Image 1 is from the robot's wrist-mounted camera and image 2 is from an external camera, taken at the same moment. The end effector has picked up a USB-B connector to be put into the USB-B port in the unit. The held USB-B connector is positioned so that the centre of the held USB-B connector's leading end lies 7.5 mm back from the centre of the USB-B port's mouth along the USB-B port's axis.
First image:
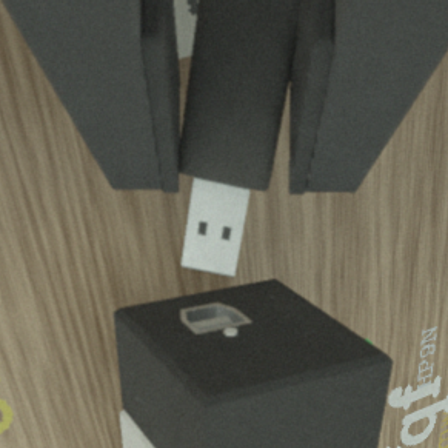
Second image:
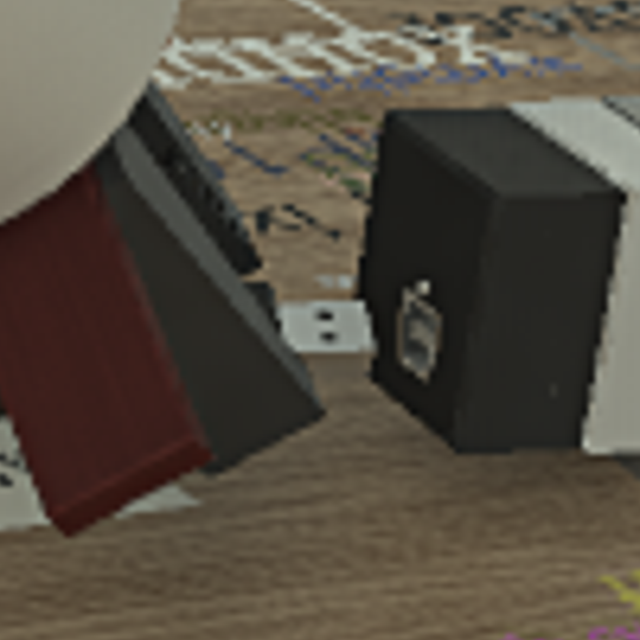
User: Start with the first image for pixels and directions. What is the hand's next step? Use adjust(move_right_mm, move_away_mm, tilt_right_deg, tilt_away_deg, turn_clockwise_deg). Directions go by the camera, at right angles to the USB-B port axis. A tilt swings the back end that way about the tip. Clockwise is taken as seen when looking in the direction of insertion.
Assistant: adjust(0.6, -0.4, -10, -11, -28)
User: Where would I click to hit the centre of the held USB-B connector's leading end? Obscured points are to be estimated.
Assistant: (207, 268)
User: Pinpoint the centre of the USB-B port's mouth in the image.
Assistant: (211, 317)
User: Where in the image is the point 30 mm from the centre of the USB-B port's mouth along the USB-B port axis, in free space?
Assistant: (210, 93)
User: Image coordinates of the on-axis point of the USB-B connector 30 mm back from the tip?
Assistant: (247, 27)
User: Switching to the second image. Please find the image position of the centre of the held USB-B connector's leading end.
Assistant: (366, 344)
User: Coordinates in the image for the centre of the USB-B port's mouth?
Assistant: (418, 336)
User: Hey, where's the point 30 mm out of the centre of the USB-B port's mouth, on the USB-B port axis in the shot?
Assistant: (205, 345)
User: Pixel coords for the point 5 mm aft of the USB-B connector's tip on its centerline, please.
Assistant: (327, 345)
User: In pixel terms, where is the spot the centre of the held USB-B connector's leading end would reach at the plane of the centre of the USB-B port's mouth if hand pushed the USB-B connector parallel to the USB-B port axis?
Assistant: (418, 341)
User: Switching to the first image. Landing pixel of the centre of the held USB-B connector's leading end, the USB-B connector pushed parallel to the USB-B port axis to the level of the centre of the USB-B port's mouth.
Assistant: (208, 316)
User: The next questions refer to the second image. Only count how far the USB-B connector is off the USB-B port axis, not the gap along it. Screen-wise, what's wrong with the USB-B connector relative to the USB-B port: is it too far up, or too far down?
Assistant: It's too far down on the screen.
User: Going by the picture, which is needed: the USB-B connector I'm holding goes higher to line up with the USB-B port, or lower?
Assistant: higher
